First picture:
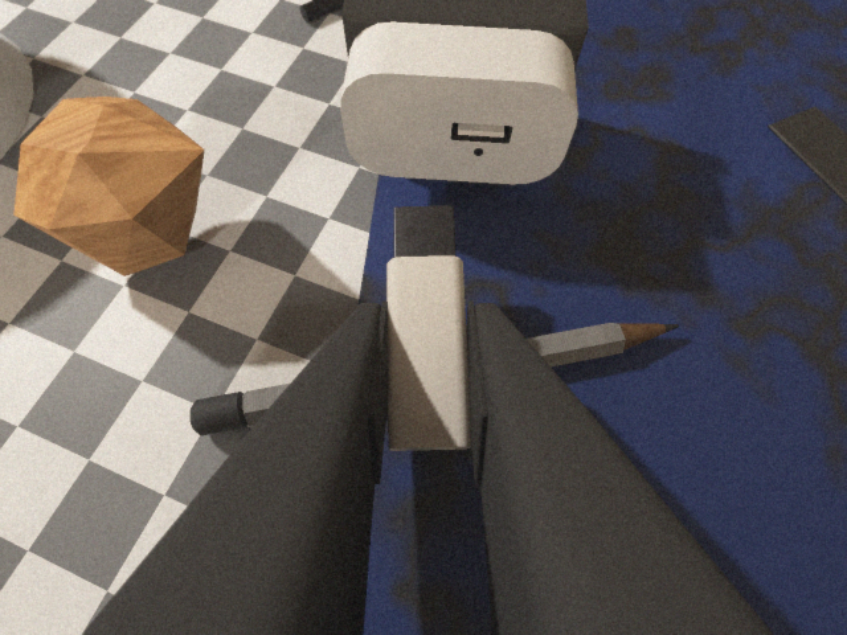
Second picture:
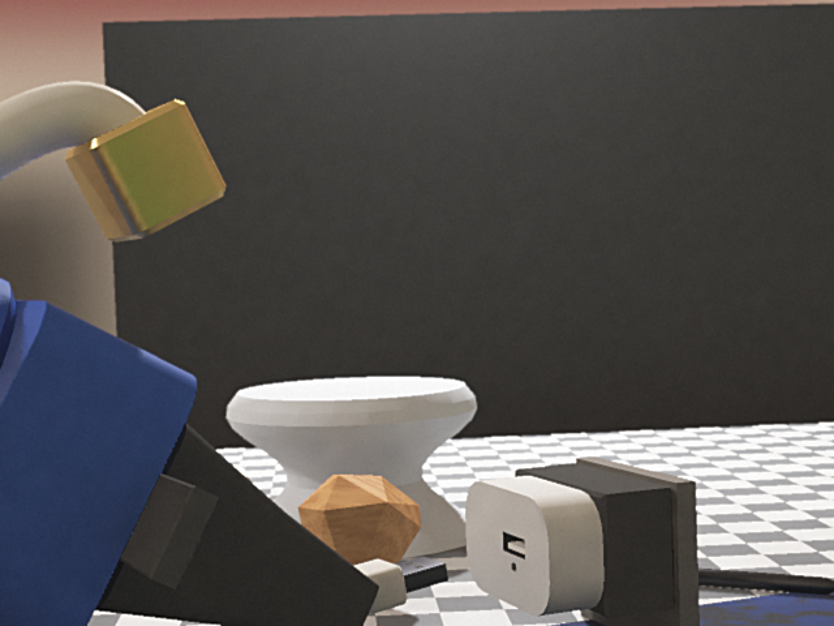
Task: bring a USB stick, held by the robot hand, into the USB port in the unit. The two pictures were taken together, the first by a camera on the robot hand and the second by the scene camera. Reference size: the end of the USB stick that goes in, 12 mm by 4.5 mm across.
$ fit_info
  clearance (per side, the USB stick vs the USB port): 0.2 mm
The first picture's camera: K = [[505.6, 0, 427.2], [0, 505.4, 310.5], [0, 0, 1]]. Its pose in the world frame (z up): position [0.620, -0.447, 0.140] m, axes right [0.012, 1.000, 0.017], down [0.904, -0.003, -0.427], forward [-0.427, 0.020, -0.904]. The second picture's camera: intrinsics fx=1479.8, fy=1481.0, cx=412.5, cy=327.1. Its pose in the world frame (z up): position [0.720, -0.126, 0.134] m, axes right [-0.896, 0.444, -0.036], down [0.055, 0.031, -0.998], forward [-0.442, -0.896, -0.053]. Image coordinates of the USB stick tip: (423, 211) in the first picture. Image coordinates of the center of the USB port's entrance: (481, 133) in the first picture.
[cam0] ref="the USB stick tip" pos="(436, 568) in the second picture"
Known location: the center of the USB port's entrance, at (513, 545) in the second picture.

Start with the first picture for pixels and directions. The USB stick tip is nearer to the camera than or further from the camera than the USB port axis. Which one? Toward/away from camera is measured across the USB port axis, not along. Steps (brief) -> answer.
The first picture: tip at (423, 211), USB port at (481, 133)
The second picture: tip at (436, 568), USB port at (513, 545)
Let g be the gap along the axis, d the offset away from the first picture's camera, and s the offset to the right in the first picture
s ≈ -10.8 mm
In the first picture it looks 14.8 mm out along the axis: 0.71 g + 0.7 d + 0.05 s = 14.8
In the second picture it looks 3.3 mm across the axis (down is positive): 0.98 d + 0.2 s = 3.3
Solving: g = 16.1 mm, d = 5.6 mm
Final answer: further

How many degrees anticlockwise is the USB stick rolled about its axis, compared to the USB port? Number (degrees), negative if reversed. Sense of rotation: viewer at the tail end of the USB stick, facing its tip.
+1

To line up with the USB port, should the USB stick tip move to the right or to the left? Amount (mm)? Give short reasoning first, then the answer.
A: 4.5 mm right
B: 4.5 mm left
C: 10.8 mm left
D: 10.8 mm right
Tip at (423, 211), USB port at (481, 133)
Gap along the axis ≈ 16.1 mm
Pushed straight in, it lands at (428, 150)
Its miss has a component of 51.4 px to the left
Scale that way ≈ 4.75 px/mm
Offset = 51.4 / 4.75 = 10.8 mm
Final answer: D

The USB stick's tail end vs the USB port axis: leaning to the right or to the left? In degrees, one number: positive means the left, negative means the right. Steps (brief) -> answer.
Tip at (423, 211)
30 mm back along its center line: (427, 356)
If it were straight, that would be at (412, 349)
The difference has a component of 14.8 px to the right
At about 5.53 px/mm, that's 14.8 / 5.53 = 2.7 mm
Its tail end leans asin(2.7 / 30) = 5° that way, so its tip points to the left
Final answer: -5

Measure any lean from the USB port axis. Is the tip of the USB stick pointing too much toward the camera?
Yes

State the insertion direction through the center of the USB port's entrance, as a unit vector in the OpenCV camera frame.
[0.07, -0.90, 0.43]

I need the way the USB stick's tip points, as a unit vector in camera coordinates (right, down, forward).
[-0.03, -0.95, 0.31]

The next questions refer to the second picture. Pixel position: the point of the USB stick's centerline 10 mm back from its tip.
(400, 578)

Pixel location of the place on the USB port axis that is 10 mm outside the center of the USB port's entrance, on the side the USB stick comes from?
(476, 549)

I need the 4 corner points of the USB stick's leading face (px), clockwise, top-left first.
(423, 555), (446, 563), (449, 581), (426, 573)

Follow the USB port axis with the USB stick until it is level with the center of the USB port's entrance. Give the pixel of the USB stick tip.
(495, 560)

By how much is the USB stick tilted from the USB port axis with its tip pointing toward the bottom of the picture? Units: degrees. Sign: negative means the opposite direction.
-8
